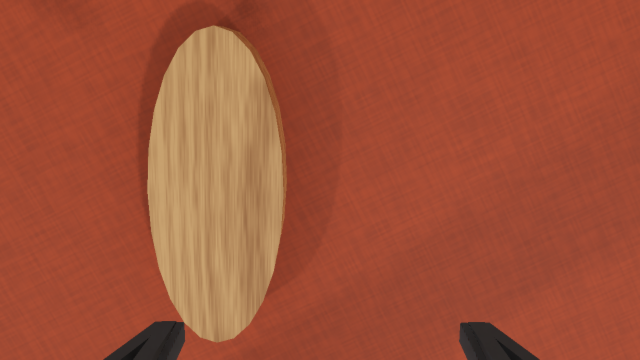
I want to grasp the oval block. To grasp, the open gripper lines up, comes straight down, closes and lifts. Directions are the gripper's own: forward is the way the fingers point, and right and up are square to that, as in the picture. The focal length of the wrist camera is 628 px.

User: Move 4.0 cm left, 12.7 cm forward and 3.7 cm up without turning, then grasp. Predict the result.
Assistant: It's held firmly, and lifts cleanly.
